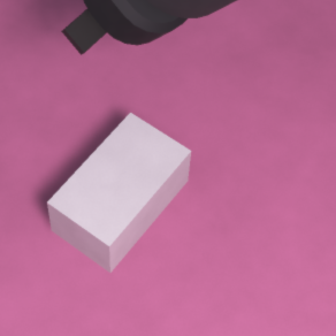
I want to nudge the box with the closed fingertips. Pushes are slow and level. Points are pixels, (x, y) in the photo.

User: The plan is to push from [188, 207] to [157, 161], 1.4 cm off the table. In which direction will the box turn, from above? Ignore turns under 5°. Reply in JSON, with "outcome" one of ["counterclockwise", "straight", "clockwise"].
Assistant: {"outcome": "counterclockwise"}
